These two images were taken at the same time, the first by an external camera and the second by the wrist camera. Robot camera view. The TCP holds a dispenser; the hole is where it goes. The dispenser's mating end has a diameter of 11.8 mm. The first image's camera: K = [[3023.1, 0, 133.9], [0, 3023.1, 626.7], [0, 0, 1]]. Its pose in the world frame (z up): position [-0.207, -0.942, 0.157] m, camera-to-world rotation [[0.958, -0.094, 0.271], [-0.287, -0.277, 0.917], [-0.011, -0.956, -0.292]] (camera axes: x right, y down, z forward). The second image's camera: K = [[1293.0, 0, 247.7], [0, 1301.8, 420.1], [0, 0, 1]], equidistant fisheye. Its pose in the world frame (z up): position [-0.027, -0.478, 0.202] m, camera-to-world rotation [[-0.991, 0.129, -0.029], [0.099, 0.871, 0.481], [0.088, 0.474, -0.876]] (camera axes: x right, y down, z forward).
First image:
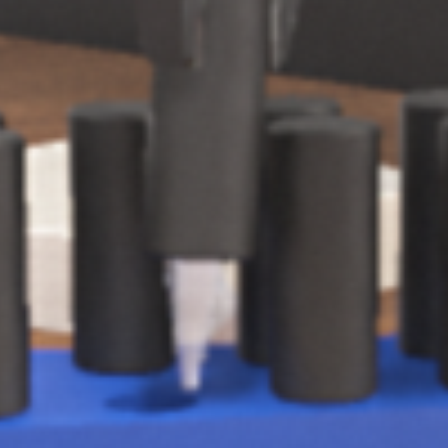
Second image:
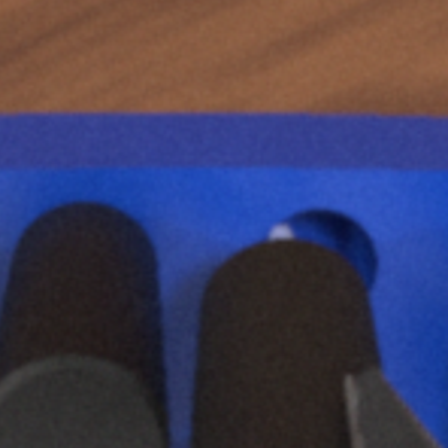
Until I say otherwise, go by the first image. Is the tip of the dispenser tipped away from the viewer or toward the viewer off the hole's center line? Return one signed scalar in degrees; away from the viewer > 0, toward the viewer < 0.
-5
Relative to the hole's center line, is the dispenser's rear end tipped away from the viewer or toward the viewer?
away
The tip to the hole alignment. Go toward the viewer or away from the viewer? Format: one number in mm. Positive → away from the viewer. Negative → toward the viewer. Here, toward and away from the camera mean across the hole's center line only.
6
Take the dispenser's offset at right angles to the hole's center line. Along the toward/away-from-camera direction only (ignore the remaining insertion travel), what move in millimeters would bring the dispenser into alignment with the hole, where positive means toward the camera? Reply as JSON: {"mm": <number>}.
{"mm": -6}
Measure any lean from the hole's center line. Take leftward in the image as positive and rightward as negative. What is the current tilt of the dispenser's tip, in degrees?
4°
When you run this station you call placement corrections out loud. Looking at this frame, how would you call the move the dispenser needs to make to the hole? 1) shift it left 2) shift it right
1
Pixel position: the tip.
[188, 387]
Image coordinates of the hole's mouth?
[151, 402]
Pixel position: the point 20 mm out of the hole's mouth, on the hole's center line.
[150, 298]
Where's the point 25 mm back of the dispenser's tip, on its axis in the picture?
[197, 253]
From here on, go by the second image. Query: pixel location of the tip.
[280, 232]
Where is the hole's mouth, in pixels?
[316, 268]
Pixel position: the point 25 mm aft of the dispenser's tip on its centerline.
[285, 316]
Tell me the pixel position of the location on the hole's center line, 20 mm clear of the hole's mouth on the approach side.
[337, 325]
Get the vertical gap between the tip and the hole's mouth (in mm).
4
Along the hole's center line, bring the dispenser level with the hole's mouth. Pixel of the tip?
[277, 222]
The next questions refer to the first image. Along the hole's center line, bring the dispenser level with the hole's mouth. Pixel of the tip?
[188, 409]
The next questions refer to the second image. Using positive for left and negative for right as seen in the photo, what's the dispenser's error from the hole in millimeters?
+3 mm
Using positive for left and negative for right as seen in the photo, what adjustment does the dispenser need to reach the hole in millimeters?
-3 mm
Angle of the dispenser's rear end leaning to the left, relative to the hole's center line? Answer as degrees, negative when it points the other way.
6
